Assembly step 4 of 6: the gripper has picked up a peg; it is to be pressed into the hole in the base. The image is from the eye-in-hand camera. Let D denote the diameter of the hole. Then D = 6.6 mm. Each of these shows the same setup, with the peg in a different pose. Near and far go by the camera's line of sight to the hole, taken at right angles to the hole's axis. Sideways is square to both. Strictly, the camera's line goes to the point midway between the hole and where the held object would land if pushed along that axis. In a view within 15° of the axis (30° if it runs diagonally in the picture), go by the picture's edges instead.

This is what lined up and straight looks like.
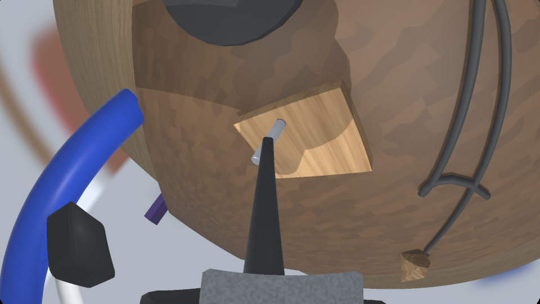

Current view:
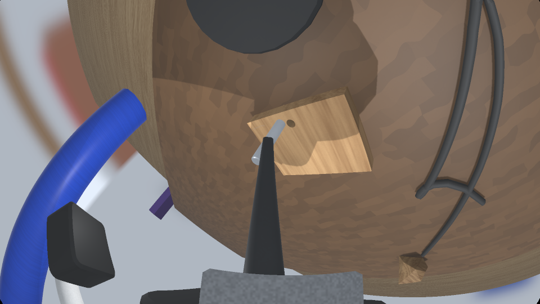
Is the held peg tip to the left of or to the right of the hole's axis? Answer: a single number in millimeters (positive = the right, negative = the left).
-5
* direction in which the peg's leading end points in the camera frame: [0.42, -0.68, 0.60]

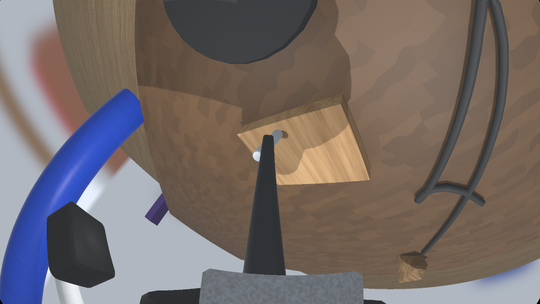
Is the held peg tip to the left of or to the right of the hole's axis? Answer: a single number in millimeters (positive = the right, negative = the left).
-3
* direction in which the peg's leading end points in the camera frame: [0.35, -0.42, 0.84]

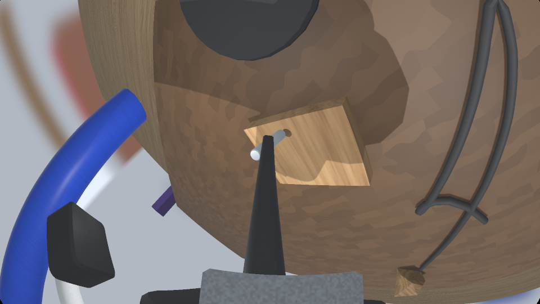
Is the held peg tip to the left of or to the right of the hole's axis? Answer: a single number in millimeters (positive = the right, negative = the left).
-2
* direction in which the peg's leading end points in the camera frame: [0.45, -0.39, 0.80]

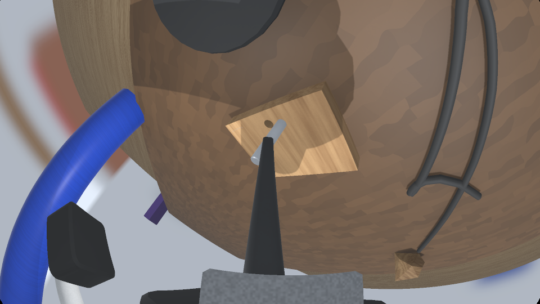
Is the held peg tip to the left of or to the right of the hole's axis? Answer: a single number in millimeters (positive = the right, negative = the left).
7
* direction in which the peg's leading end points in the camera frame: [0.45, -0.68, 0.57]

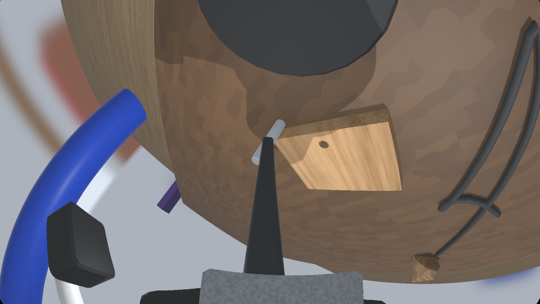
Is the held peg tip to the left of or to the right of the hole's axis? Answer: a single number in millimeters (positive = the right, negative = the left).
-30
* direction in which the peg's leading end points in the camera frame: [0.42, -0.68, 0.60]

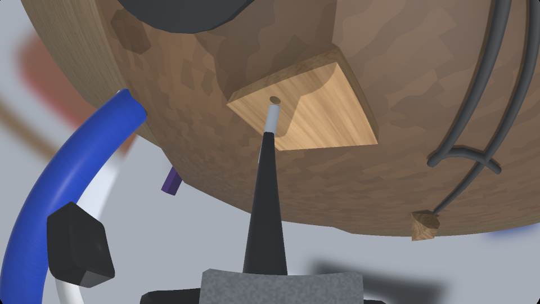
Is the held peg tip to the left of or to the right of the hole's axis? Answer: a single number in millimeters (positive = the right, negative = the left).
1
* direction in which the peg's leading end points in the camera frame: [0.19, -0.98, 0.01]
